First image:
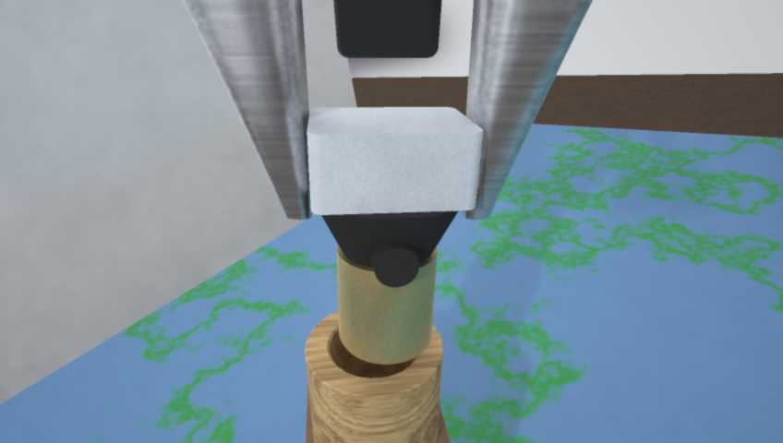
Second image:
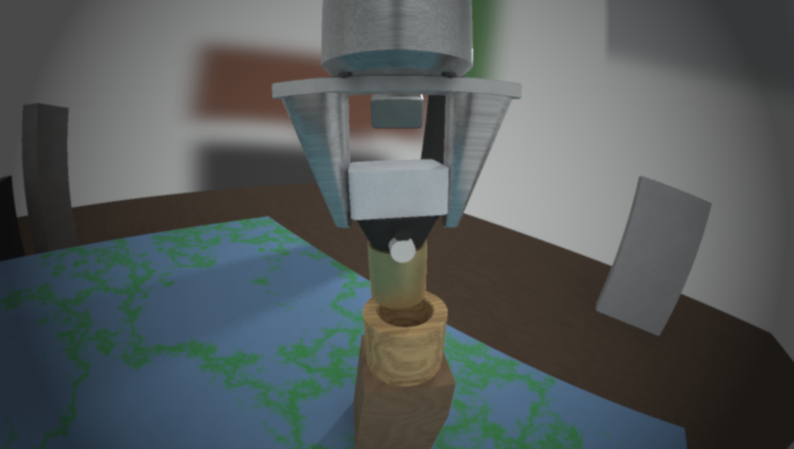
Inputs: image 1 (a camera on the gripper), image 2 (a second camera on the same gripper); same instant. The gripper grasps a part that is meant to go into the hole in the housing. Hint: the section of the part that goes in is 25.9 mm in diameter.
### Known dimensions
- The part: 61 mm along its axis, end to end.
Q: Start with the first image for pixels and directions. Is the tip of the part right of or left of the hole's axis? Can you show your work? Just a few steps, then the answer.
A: Tip at [385, 334], hole at [374, 343]
Gap along the axis ≈ 6.4 mm
Pushed straight in, it lands at [385, 351]
Its miss has a component of 11.0 px right
Scale that way ≈ 3.43 px/mm
Offset = 11.0 / 3.43 = 3.2 mm
So: Right
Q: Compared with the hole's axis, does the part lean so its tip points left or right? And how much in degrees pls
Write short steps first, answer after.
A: Tip at [385, 334]
50 mm back along its center line: [389, 164]
If it were straight, that would be at [384, 166]
The difference has a component of 4.2 px right
At about 4.21 px/mm, that's 4.2 / 4.21 = 1.0 mm
Its rear end leans asin(1.0 / 50) = 1° that way, so its tip points left
So: Left, 1°
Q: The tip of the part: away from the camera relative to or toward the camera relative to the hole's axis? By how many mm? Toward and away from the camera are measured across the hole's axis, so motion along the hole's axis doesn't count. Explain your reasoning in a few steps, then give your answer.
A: The first image: tip at [385, 334], hole at [374, 343]
The second image: tip at [398, 293], hole at [405, 309]
Let g be the gap along the axis, d the offset away from the first image's camera, and s the offset to the right in the first image
s ≈ 3.2 mm
In the first image it looks 2.3 mm out along the axis: 0.76 g + 0.65 d - 0.01 s = 2.3
In the second image it looks 7.3 mm out along the axis: 0.81 g - 0.58 d - 0.03 s = 7.3
Solving: g = 6.4 mm, d = -3.9 mm
So: Toward, 3.9 mm
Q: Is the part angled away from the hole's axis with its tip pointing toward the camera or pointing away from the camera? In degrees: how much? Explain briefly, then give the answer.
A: If it were straight, the part would be seen about 50° from end-on
It's seen about 52° from end-on
Its rear end leans 52 - 50 = 2° away from the camera, so its tip points toward the camera
So: Toward, 2°
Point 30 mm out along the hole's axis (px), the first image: [373, 255]
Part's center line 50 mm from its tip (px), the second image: [396, 190]
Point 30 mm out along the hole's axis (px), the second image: [406, 252]
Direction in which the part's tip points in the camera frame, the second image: [0.02, 0.94, 0.35]
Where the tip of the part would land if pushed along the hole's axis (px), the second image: [398, 304]
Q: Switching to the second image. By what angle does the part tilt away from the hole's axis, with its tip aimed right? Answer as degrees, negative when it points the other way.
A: 1
